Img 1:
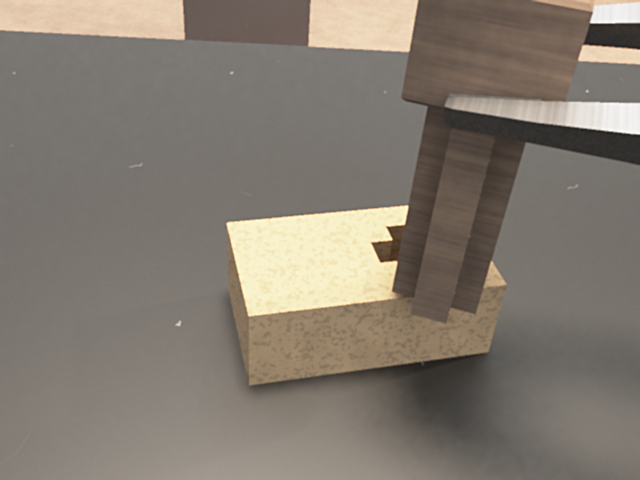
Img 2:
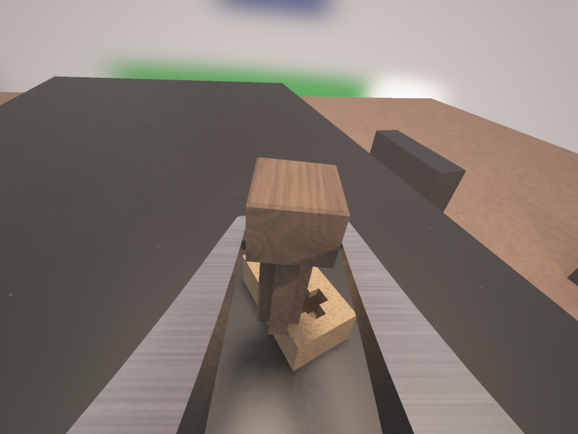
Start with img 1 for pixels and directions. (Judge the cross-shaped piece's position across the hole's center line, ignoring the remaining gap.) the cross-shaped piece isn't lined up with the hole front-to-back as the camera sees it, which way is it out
forward, toward the camera

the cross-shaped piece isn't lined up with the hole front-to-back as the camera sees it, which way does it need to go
back, away from the camera

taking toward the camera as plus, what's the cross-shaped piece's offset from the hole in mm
+17.8 mm

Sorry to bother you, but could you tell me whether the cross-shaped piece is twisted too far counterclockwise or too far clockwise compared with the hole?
Clockwise

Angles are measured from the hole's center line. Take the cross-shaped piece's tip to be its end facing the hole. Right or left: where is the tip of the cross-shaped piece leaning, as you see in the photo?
left

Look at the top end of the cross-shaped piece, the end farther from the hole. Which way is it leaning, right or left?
Right

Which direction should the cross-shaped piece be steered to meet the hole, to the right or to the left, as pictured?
It should be steered to the left.

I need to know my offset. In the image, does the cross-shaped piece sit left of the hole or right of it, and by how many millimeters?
Right of it, 8.3 mm

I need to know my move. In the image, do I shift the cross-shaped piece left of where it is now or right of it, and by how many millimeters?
Left of it, 8.3 mm
